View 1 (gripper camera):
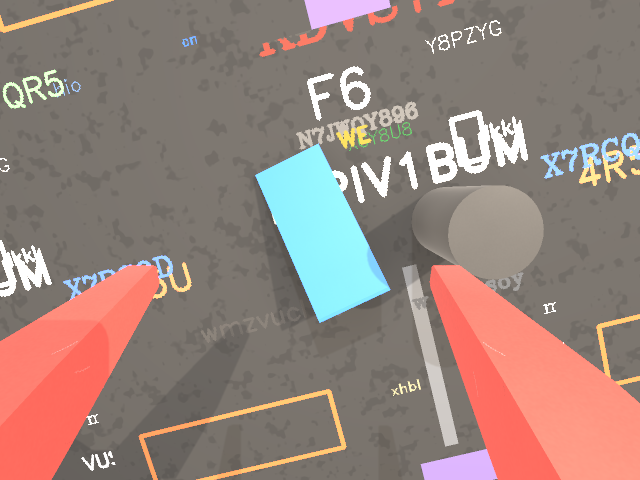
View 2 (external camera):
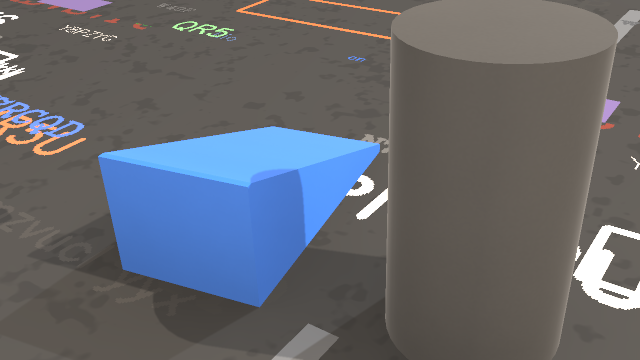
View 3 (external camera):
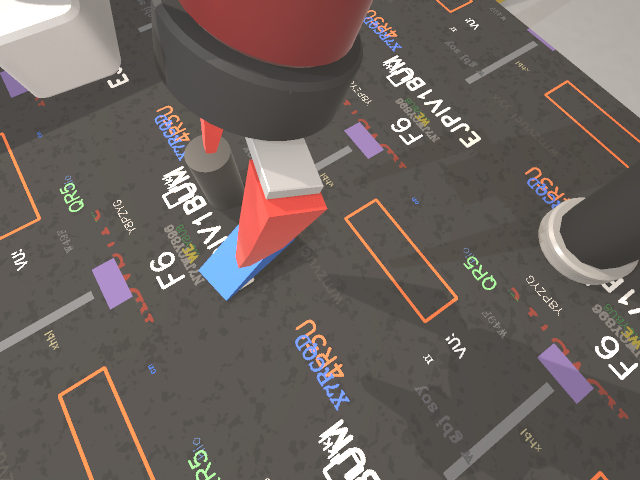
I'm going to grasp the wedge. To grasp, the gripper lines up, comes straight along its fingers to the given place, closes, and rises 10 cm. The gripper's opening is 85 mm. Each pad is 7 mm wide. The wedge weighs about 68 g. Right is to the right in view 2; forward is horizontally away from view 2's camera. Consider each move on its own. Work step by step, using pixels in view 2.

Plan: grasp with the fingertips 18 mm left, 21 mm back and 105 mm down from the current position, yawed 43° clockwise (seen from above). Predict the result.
Open fingertips: [125, 277] and [200, 118]
Their height above the table: 19 mm
Way in: clear.
The fingers overlap it by 19 mm from their tips.
They meet a corner or a slope.
That's too steep for friction to hold.
Answer: It slips out as the fingers close.

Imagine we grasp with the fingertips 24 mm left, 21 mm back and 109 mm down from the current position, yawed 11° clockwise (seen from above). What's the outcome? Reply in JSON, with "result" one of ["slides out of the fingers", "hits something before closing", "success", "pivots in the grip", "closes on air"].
Open fingertips: [109, 138] and [204, 273]
Their height above the table: 16 mm
Way in: clear.
The fingers overlap it by 22 mm from their tips.
They meet a corner or a slope.
That's too steep for friction to hold.
Answer: {"result": "slides out of the fingers"}
